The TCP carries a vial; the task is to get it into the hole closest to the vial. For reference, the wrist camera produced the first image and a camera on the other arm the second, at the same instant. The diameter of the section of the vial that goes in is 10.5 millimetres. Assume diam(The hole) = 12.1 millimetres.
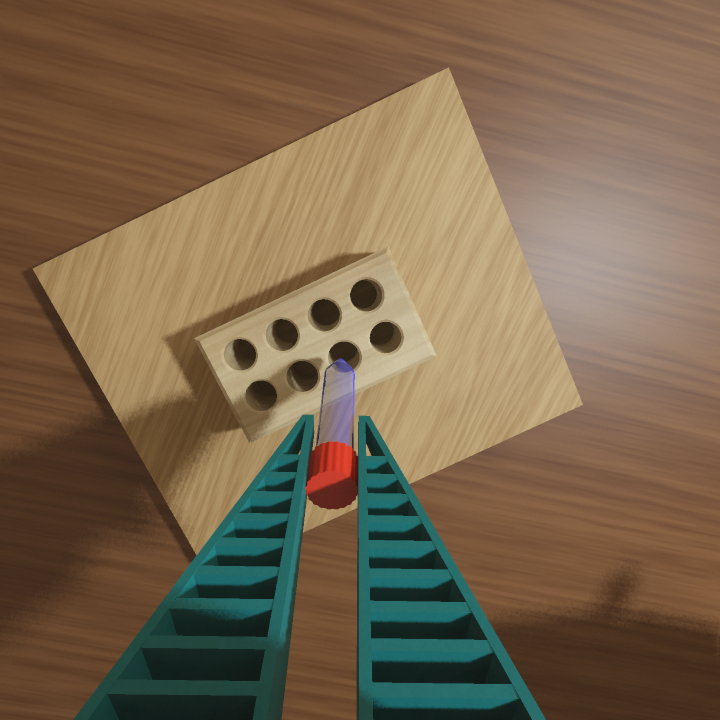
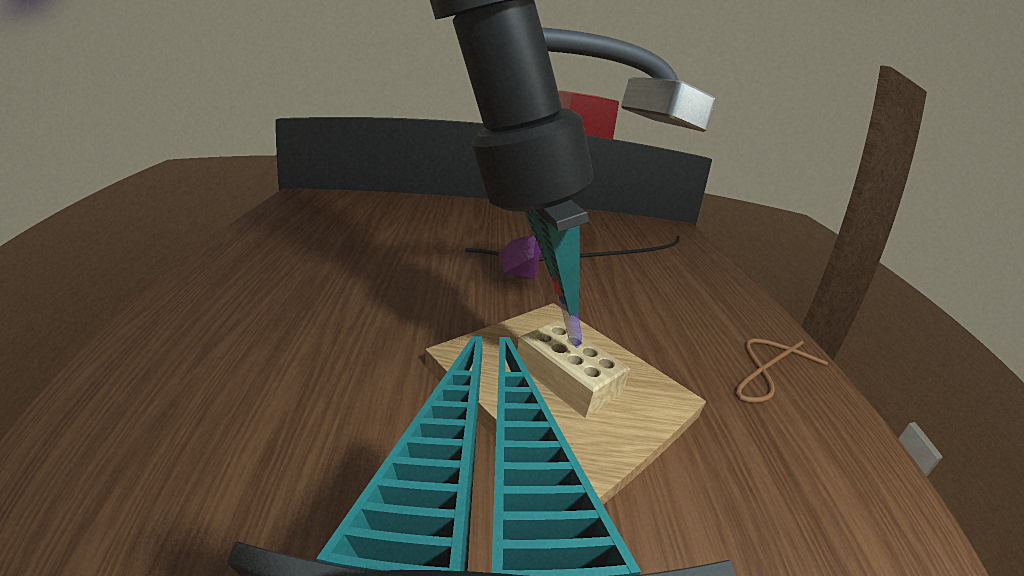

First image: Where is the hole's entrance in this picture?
(343, 357)
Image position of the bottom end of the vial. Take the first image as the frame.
(340, 361)
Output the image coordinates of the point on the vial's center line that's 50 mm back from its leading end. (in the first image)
(334, 455)
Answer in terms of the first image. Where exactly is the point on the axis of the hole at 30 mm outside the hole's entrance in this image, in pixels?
(344, 371)
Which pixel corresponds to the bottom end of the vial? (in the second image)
(577, 346)
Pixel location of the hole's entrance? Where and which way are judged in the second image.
(575, 359)
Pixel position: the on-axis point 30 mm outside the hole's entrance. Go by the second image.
(583, 326)
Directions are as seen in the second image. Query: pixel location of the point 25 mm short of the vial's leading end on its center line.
(571, 321)
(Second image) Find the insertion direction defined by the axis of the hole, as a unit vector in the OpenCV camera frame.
[-0.11, 0.88, 0.47]
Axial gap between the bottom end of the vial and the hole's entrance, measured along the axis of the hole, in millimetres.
11 mm
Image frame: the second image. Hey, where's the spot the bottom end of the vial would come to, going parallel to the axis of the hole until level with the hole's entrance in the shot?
(574, 358)
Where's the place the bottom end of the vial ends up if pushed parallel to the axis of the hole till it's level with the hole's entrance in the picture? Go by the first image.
(340, 357)
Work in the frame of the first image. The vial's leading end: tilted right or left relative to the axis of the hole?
right
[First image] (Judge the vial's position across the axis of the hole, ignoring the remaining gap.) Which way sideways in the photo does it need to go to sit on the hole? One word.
right
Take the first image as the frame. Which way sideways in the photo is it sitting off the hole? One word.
left
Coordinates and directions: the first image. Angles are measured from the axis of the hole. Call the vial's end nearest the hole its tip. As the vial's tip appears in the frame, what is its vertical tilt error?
Tip tilted up
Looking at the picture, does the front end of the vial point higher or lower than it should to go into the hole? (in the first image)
higher
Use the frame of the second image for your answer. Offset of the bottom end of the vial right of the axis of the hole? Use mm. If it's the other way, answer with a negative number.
-1
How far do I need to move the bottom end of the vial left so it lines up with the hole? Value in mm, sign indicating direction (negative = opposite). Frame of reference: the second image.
-1
